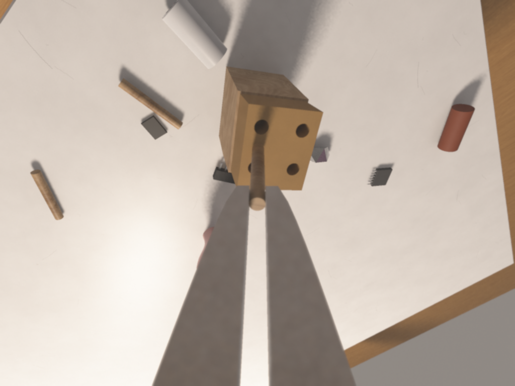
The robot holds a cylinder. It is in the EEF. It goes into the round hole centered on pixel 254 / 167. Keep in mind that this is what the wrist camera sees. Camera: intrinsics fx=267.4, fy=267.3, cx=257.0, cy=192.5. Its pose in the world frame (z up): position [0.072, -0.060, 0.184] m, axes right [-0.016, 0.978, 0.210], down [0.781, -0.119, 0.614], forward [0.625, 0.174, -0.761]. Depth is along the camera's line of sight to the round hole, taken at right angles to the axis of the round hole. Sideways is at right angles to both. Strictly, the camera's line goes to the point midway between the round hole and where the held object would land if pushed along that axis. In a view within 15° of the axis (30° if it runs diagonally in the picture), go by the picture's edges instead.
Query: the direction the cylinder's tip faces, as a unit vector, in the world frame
[0.05, 0.22, -0.97]
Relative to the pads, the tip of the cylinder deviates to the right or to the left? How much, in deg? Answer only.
0 degrees
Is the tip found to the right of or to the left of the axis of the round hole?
Right
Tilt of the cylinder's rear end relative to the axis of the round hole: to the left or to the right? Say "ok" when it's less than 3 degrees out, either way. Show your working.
Tip at (258, 148)
50 mm back along its center line: (257, 183)
If it were straight, that would be at (275, 178)
The difference has a component of 18.7 px to the left
At about 1.53 px/mm, that's 18.7 / 1.53 = 12.2 mm
Its rear end leans asin(12.2 / 50) = 14° that way, so its tip points to the right
Final answer: Left
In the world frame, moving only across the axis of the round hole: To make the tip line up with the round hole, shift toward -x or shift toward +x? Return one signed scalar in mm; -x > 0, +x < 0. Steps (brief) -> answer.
Move to the right ≈ -9.9 mm, along [-0.43, 0.90, -0.07]
Move away from the viewer ≈ 14.4 mm, along [0.90, 0.43, 0.10]
x: -9.9 × -0.43 + 14.4 × 0.9 = 17.2 mm
Final answer: -17.2
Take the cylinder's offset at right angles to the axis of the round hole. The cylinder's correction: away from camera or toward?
Away from the camera.
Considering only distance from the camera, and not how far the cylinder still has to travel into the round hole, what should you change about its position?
Move it farther from the camera
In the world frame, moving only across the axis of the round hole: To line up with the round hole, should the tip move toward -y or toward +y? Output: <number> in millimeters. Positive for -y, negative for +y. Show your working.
Move to the right ≈ -9.9 mm, along [-0.43, 0.90, -0.07]
Move away from the viewer ≈ 14.4 mm, along [0.90, 0.43, 0.10]
y: -9.9 × 0.9 + 14.4 × 0.43 = -2.7 mm
Final answer: 2.7
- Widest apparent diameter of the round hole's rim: 14 px
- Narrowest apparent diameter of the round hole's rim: 12 px
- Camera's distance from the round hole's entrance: 22.7 cm
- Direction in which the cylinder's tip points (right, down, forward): [0.01, -0.59, 0.81]
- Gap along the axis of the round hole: 1.4 mm
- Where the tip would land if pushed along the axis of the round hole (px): (257, 148)
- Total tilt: 14 degrees
